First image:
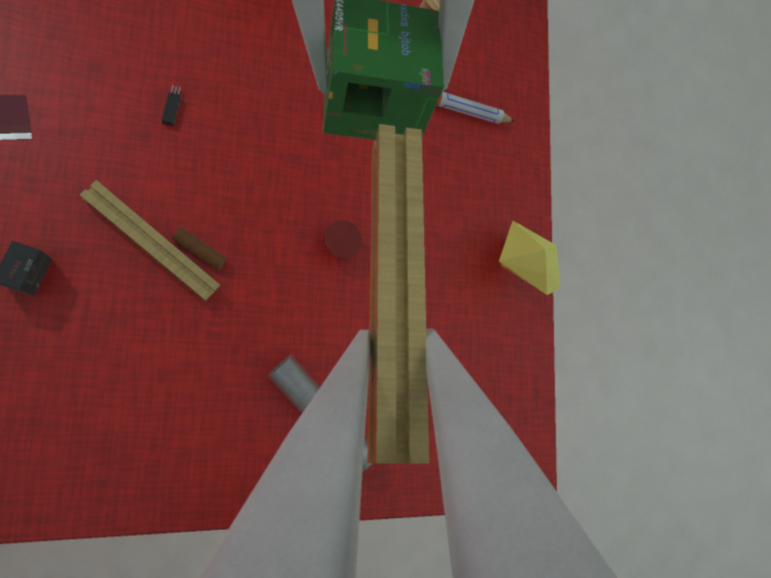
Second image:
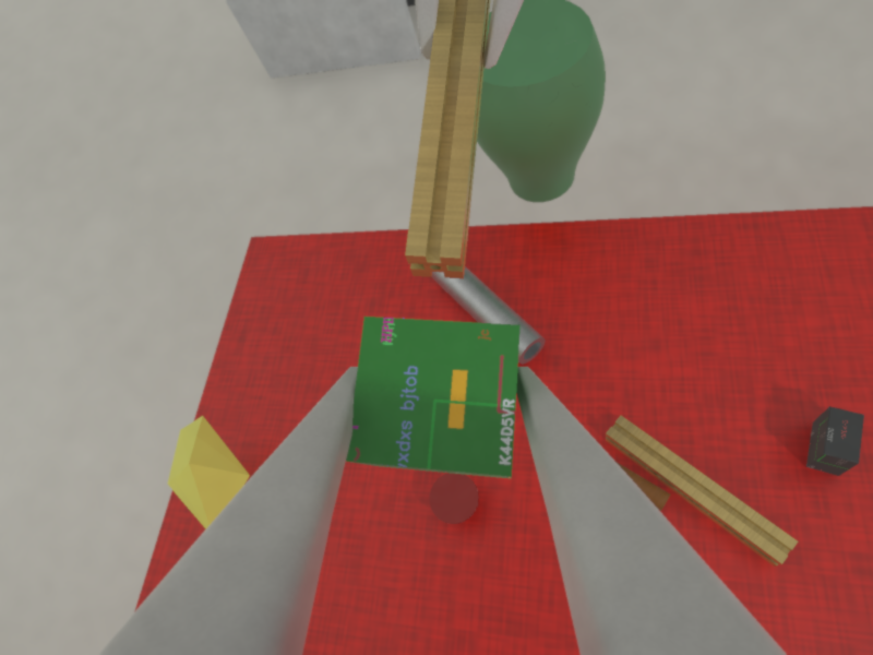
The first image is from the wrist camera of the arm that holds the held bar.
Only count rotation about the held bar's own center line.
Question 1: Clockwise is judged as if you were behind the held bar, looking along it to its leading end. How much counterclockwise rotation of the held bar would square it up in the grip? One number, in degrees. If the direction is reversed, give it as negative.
13
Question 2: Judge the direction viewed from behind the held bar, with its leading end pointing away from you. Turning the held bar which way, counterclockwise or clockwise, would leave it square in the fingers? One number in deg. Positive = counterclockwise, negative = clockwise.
13
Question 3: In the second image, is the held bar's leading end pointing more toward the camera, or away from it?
Toward
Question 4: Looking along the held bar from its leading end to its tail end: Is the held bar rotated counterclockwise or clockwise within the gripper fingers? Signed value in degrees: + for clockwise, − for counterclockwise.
-13
